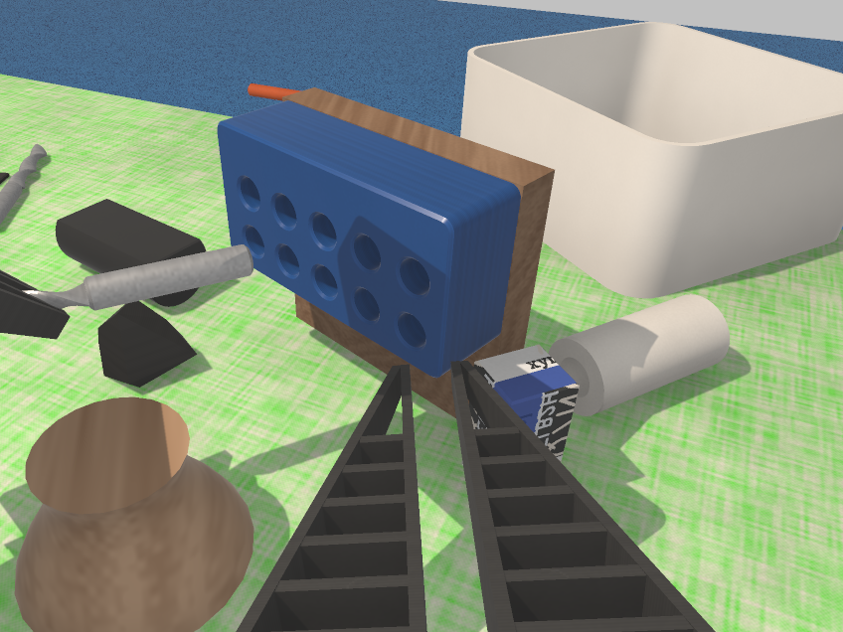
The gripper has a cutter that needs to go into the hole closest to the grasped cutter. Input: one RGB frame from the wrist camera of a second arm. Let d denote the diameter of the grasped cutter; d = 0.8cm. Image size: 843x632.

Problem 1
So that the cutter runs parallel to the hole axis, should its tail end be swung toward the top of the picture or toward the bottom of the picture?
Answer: Down
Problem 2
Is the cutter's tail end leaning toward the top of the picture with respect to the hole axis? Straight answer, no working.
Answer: Yes
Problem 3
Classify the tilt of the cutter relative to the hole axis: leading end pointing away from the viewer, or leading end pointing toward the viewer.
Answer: Toward
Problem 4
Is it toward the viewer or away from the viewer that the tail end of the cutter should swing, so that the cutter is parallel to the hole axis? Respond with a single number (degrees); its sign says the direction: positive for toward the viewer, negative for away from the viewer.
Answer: 15.2
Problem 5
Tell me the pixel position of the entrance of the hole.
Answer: [322, 231]
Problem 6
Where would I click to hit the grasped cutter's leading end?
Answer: [249, 259]
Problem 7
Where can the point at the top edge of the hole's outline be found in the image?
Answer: [314, 215]
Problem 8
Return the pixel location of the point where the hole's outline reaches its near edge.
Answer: [331, 227]
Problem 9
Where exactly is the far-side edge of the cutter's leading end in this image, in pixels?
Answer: [246, 261]
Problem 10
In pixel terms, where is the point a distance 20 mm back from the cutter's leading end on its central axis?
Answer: [169, 276]
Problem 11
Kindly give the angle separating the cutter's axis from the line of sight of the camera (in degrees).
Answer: 76.4
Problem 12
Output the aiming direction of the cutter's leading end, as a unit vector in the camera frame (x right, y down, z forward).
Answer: [0.91, -0.24, 0.35]
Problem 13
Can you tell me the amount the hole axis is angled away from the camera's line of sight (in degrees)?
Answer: 54.7
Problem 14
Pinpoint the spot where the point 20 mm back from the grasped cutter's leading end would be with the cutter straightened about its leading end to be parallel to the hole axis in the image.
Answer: [180, 290]
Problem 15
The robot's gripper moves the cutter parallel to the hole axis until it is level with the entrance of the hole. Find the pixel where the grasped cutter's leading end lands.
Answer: [317, 228]
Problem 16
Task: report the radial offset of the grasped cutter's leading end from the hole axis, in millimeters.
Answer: 2
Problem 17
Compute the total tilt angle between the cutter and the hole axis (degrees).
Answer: 19.2
